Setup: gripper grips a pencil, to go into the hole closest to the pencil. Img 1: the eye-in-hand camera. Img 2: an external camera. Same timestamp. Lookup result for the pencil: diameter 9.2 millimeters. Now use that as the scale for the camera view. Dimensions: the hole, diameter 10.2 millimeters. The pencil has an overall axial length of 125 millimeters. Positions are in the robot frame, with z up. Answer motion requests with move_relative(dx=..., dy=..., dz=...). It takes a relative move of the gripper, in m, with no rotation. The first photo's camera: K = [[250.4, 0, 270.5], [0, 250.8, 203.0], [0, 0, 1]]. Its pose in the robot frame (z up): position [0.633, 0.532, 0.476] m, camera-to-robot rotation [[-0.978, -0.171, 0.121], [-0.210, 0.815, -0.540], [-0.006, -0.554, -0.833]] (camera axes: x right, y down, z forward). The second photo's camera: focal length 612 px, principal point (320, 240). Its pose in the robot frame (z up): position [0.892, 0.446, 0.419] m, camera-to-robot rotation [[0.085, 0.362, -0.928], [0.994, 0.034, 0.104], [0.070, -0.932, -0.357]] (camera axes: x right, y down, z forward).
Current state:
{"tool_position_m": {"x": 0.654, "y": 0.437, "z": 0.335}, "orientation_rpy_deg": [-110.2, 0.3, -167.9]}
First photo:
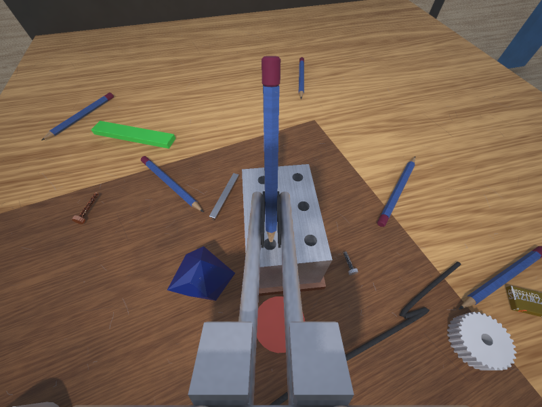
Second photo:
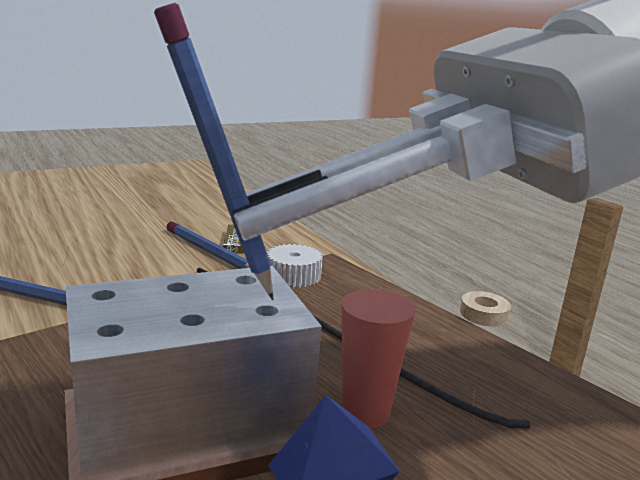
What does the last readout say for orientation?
[-110.2, 0.3, -167.9]
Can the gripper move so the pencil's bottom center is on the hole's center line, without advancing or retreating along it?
move_relative(dx=0.001, dy=-0.002, dz=0.000)
